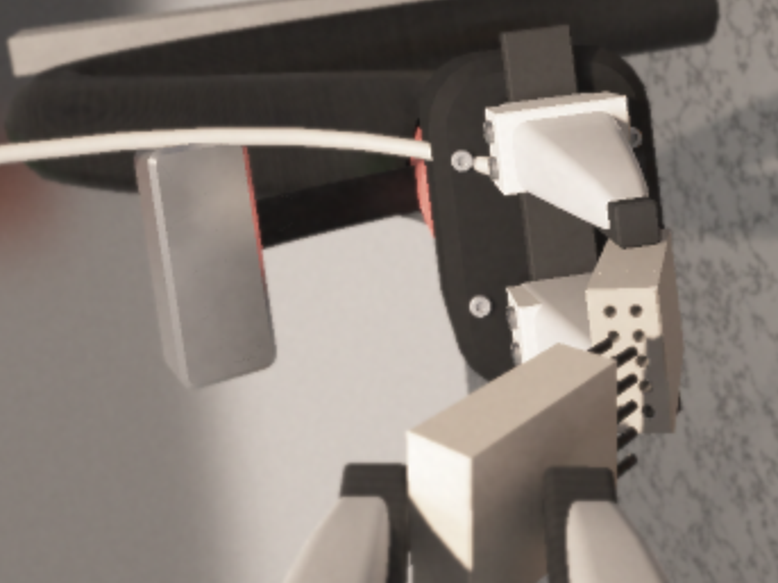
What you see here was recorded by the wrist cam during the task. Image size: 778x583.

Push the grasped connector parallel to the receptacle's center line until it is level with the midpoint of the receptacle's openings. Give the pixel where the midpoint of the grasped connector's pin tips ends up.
[630, 362]
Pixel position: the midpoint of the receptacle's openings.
[629, 362]
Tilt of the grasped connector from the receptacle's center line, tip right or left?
right
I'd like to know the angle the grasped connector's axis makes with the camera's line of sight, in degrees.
39 degrees
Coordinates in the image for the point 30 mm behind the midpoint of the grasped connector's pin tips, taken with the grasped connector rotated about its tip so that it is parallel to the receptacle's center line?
[588, 532]
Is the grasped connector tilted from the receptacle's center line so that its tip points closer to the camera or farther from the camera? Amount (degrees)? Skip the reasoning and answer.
closer, 9 degrees
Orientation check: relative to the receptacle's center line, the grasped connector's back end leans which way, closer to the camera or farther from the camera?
farther
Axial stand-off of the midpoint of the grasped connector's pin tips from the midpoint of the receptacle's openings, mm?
12.6 mm
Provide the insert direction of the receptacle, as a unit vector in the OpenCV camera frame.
[0.29, -0.07, 0.95]
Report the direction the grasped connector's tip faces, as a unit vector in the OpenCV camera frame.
[0.66, -0.11, 0.75]
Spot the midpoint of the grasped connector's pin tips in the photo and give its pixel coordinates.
[620, 400]
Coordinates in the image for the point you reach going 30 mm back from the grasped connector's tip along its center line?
[469, 512]
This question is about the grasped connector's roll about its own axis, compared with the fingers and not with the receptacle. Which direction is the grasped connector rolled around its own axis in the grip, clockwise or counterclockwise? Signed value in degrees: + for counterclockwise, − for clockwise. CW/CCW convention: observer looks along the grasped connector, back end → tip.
1
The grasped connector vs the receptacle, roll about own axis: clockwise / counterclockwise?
clockwise
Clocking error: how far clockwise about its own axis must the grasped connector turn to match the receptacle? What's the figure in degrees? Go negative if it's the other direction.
-8
